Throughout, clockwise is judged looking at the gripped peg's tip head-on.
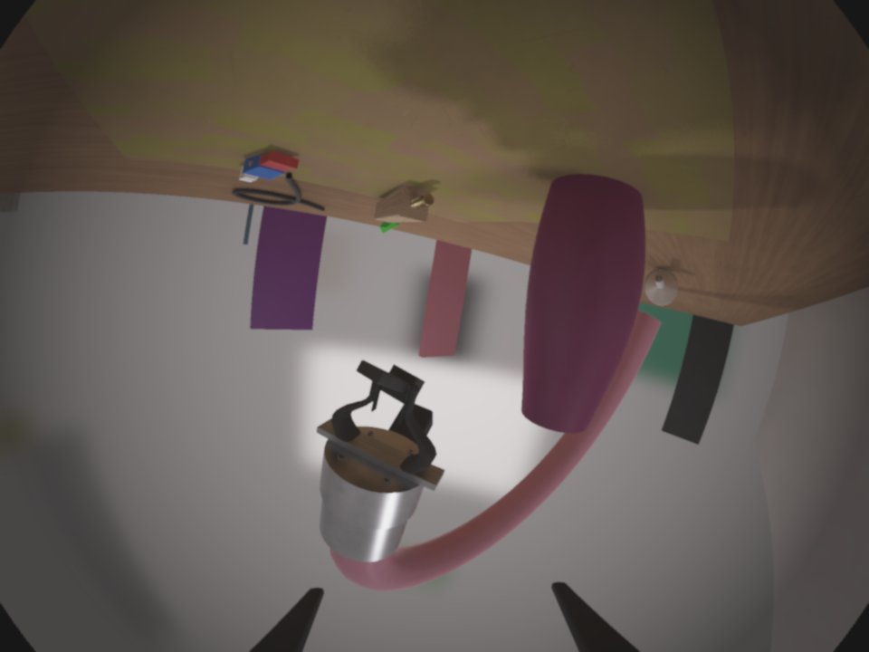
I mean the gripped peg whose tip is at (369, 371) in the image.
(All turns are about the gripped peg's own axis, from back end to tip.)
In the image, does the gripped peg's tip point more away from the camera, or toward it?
toward
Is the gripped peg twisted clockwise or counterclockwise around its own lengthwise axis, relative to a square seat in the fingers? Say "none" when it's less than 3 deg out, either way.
clockwise
